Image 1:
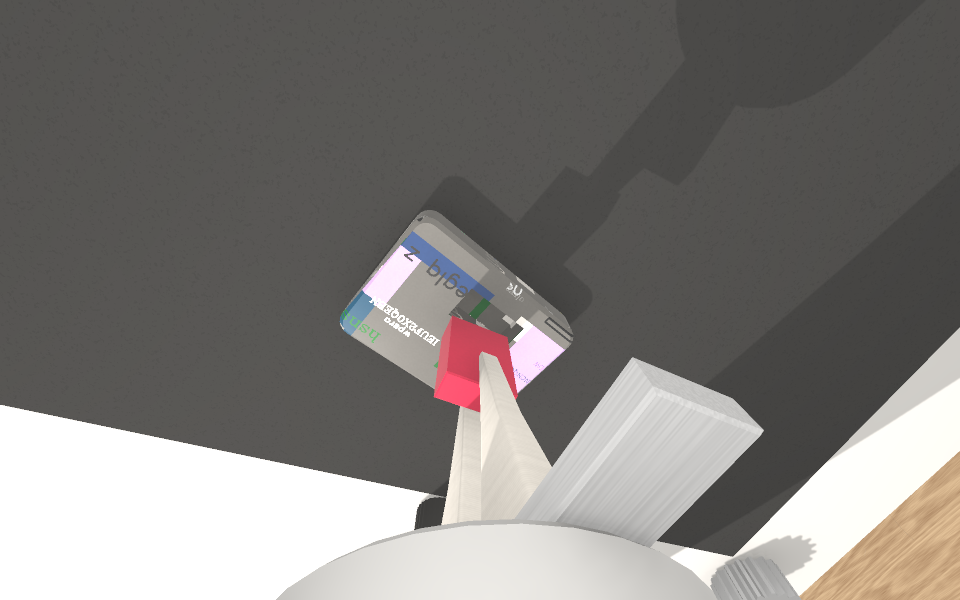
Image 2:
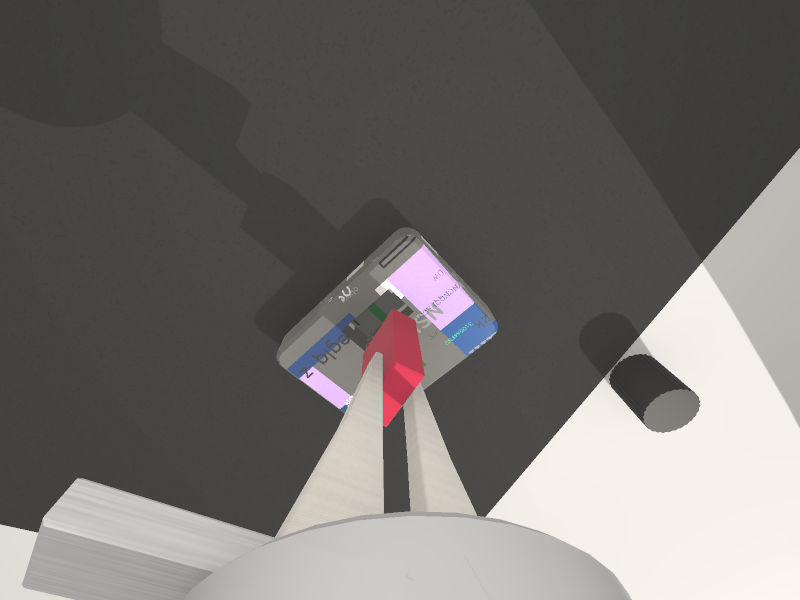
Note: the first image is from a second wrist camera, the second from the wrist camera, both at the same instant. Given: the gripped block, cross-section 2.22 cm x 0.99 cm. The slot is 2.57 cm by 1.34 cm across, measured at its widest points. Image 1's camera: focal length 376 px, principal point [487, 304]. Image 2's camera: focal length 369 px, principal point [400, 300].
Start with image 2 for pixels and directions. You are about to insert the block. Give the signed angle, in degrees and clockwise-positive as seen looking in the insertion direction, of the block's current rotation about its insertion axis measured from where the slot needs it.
-16°
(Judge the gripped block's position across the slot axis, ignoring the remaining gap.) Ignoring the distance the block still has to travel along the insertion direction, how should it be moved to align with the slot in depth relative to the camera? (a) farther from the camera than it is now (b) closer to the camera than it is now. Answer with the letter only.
b
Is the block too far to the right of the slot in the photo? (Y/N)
Y
